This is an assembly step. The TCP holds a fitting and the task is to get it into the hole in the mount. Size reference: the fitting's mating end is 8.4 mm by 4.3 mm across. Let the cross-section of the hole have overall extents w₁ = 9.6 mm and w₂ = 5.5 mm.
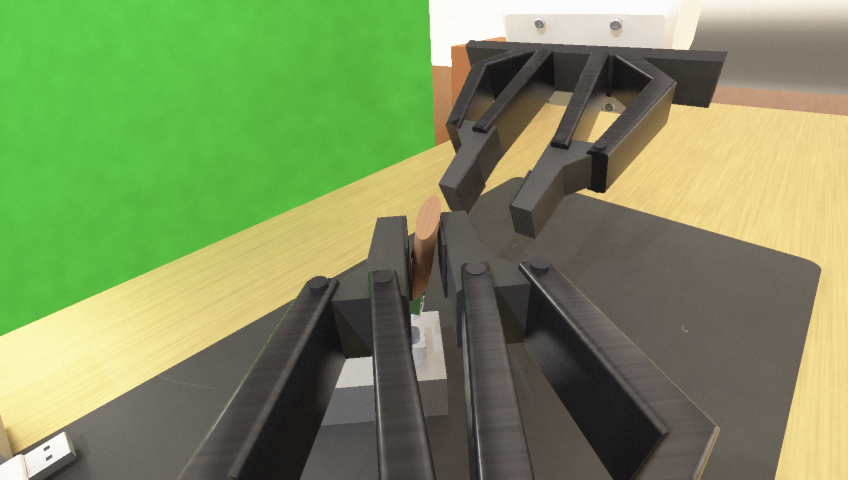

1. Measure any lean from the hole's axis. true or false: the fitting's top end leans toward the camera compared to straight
true
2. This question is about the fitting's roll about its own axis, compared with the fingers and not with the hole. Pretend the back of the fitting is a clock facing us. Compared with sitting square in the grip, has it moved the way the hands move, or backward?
It has moved the way the hands move, 17°.
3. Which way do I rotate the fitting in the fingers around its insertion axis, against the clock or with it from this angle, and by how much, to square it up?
Against the clock, 17°
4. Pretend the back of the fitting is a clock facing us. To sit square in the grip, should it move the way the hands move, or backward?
It should move backward, 17°.
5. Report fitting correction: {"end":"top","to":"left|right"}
{"end":"top","to":"left"}
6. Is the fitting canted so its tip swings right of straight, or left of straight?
Left
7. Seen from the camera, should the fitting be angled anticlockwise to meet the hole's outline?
Yes
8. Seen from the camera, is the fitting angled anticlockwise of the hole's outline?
No
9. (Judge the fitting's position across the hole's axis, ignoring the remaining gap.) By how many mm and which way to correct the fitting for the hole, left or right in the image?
2.1 mm left
